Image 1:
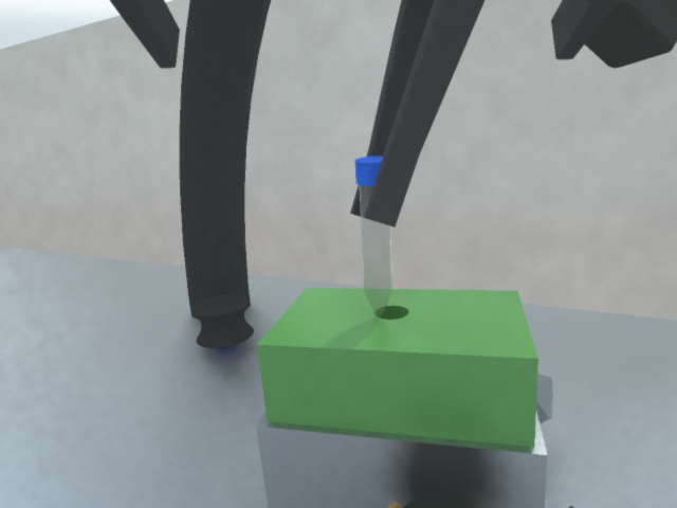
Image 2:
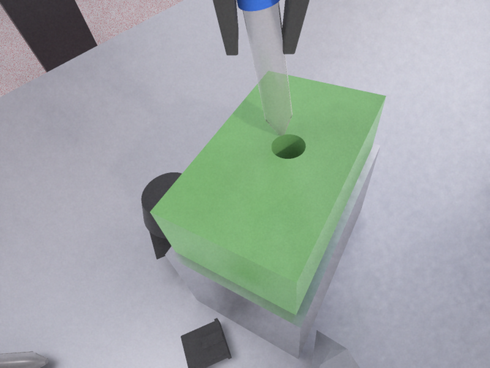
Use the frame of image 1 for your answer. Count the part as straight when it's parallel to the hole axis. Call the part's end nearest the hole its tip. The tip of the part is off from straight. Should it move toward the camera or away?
toward

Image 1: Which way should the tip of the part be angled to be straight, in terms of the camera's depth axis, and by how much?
Toward the camera, 5°

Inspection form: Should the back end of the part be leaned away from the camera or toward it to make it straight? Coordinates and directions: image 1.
The back end should be leaned 5° away from the camera.

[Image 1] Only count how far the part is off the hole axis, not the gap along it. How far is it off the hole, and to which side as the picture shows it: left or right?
5.7 mm to the left

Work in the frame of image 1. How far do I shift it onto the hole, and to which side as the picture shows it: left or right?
5.7 mm to the right

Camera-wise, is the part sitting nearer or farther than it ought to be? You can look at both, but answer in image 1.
nearer

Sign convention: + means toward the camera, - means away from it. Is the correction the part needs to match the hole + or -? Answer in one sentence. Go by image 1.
The correction is -.

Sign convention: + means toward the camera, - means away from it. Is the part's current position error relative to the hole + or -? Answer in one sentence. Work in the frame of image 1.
The error is +.
